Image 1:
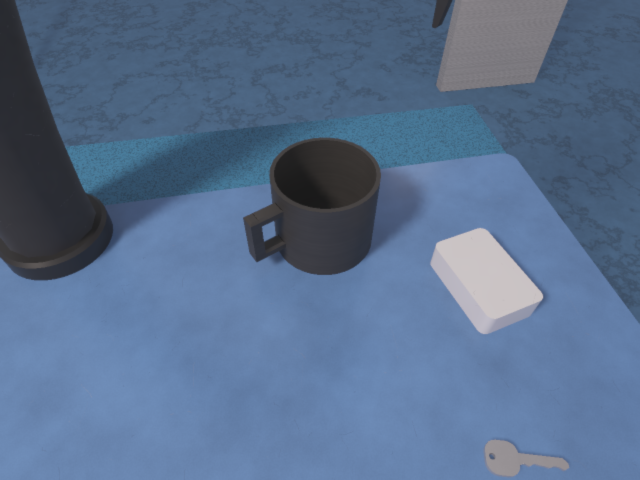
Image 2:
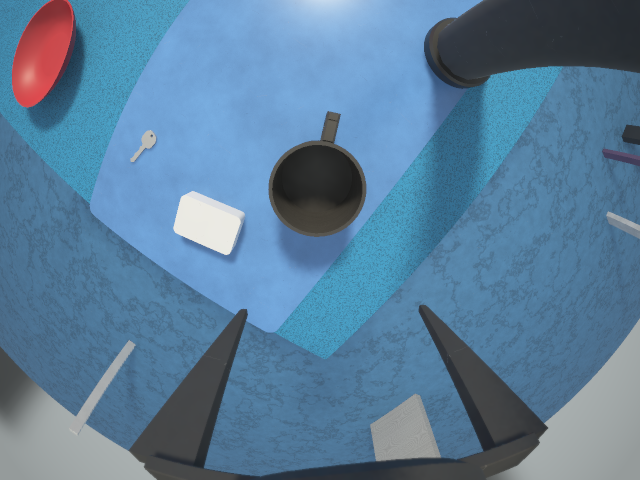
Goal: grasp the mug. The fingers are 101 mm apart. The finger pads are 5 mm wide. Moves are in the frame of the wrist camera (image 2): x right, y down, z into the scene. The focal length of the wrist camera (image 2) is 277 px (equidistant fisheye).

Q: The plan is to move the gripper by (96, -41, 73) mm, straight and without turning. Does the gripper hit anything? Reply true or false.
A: false

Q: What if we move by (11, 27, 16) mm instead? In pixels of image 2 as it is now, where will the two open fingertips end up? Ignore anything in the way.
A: (272, 345) and (423, 338)

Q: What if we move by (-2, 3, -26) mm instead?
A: (231, 329) and (431, 324)
